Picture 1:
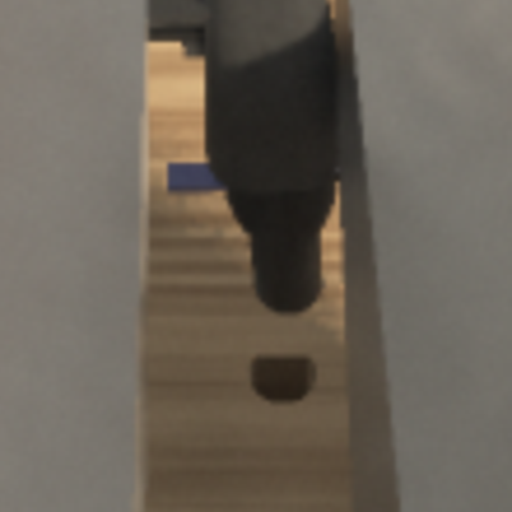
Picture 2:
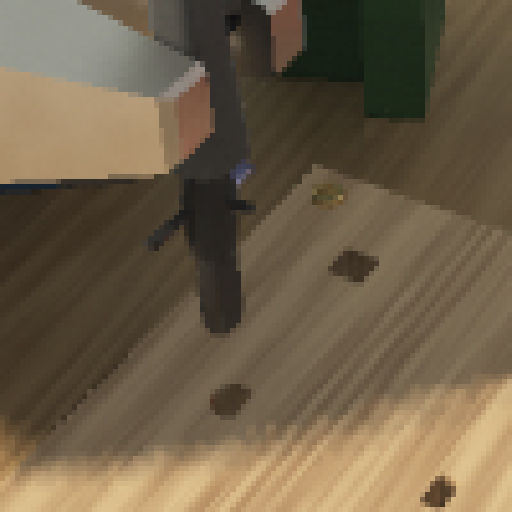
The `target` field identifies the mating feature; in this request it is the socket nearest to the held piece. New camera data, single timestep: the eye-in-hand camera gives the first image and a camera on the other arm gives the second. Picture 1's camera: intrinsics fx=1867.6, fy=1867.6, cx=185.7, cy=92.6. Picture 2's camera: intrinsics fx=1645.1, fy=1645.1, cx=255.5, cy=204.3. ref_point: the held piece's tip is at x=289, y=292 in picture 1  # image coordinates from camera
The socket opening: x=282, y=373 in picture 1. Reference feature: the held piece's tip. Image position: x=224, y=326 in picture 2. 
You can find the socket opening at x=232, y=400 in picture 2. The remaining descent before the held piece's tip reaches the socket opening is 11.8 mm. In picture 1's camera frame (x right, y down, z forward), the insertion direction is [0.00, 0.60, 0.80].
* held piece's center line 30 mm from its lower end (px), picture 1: x=270, y=59
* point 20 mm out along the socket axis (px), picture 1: x=294, y=231
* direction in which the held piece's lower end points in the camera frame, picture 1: [0.08, 0.54, 0.84]
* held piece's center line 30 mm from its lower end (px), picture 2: x=195, y=87
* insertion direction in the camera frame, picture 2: [0.07, 0.78, 0.63]
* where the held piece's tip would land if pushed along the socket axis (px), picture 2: x=233, y=401
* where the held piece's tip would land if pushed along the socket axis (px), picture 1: x=282, y=371
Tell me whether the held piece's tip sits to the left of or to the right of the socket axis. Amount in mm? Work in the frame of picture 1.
0.0 mm
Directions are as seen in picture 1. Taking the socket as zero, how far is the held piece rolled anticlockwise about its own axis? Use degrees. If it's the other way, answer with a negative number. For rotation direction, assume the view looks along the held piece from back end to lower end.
0
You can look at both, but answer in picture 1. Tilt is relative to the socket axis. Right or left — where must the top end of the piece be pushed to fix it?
It must be pushed to the right.
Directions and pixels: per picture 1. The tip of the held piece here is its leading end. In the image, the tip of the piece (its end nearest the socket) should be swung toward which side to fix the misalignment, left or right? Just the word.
left
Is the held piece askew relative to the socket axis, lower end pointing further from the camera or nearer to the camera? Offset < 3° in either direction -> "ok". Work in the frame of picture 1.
further
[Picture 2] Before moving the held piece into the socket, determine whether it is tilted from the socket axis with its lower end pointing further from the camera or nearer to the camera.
nearer
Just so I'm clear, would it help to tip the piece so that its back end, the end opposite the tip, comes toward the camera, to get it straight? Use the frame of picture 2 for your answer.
Yes
